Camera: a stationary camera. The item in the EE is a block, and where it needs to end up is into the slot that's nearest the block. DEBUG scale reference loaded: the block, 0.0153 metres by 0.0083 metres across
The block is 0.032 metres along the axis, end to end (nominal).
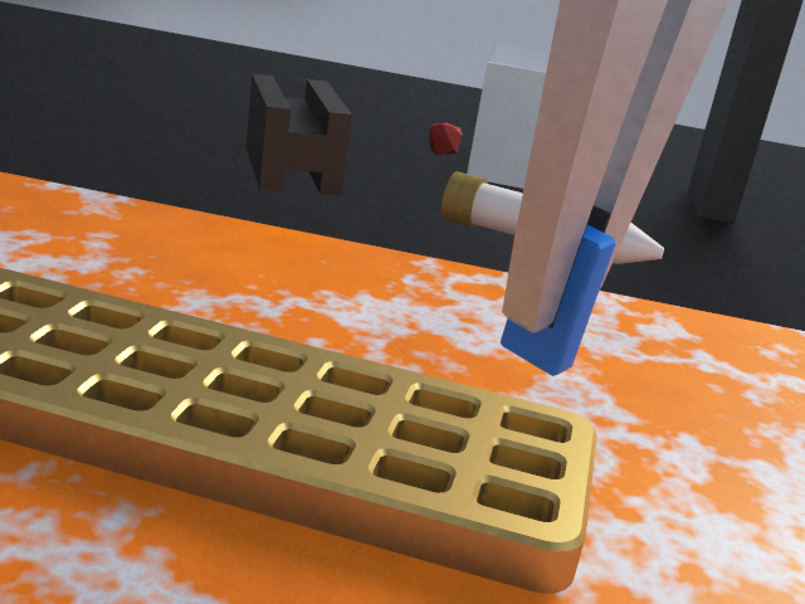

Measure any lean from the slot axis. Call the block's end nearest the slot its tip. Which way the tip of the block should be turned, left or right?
It should be turned to the right.
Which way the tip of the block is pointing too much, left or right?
It points too much to the left.
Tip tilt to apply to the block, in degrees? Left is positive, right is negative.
-5°
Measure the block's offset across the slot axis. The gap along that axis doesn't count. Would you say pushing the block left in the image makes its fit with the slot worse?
Yes
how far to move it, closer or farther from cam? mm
closer, 2.9 mm
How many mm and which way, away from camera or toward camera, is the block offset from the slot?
2.9 mm away from the camera.
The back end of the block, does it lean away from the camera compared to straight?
No
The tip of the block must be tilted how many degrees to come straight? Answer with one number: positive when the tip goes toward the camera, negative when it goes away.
+3°
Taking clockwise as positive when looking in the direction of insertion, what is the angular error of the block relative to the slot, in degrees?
26°
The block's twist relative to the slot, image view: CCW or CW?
CW
